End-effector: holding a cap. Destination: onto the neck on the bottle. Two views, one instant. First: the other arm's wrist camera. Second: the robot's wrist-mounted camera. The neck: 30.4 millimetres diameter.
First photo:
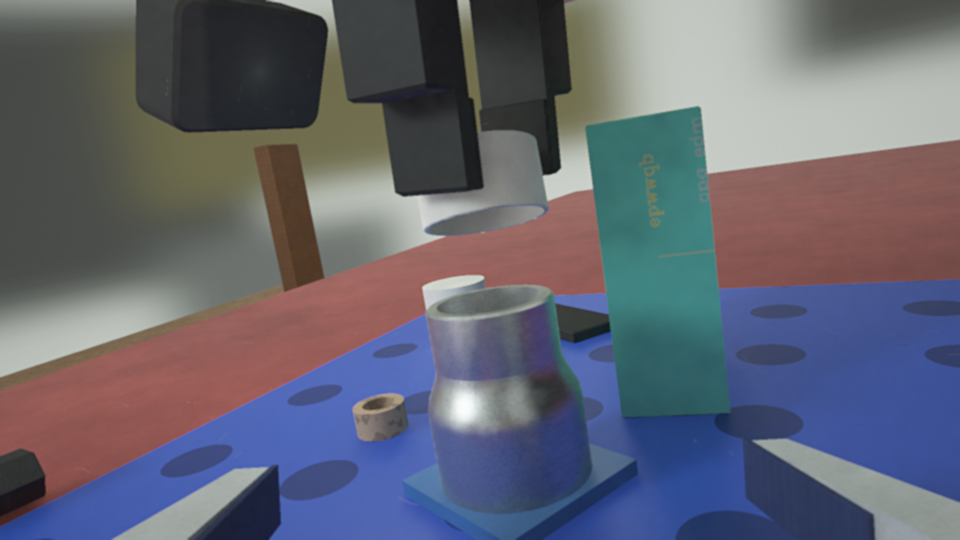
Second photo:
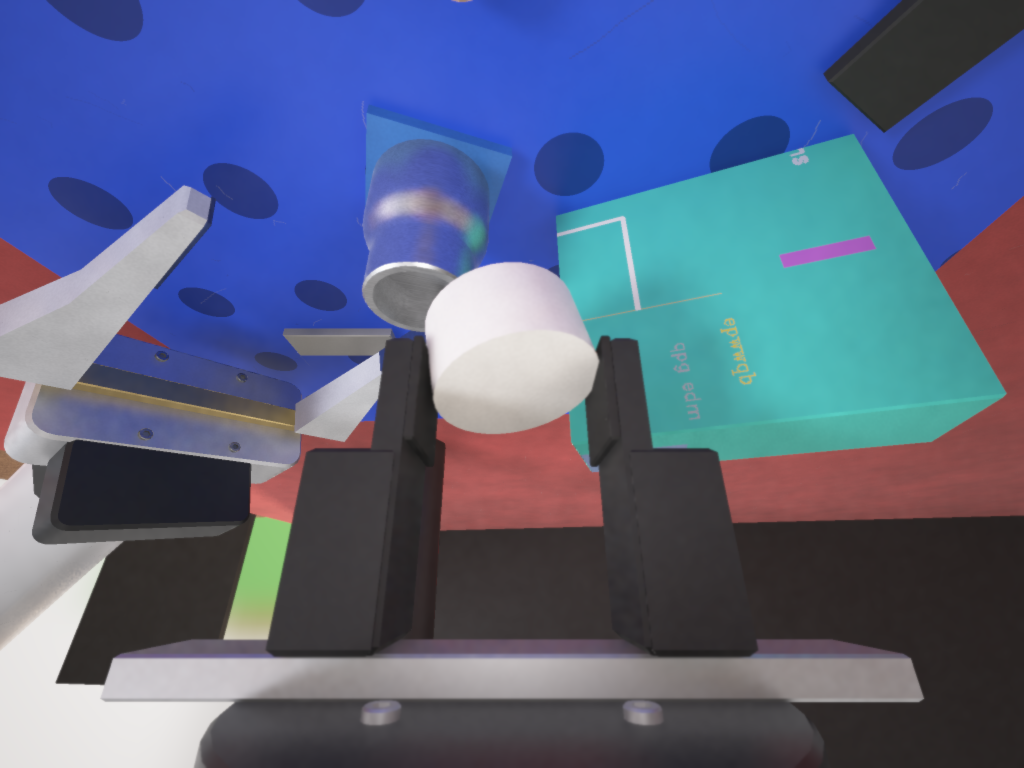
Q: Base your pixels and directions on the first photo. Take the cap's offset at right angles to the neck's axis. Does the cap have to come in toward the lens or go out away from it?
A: in
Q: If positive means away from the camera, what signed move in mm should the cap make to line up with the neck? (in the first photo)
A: -26.3 mm
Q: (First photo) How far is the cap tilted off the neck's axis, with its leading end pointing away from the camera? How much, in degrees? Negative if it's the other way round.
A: -15
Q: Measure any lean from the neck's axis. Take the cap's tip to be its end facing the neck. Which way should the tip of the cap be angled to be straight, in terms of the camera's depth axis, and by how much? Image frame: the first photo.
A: Away from the camera, 15°
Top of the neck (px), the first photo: [488, 299]
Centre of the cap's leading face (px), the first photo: [486, 221]
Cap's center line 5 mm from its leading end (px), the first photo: [483, 203]
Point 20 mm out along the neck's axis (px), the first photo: [475, 215]
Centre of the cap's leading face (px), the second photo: [500, 323]
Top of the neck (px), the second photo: [419, 302]
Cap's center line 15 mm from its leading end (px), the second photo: [514, 373]
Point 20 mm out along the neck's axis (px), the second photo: [411, 365]
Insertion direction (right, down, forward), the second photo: [0.00, -0.89, 0.45]
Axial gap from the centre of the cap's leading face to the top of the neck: 16.0 mm
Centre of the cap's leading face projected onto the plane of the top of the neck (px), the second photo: [501, 270]
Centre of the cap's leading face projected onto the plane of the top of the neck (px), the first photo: [495, 278]
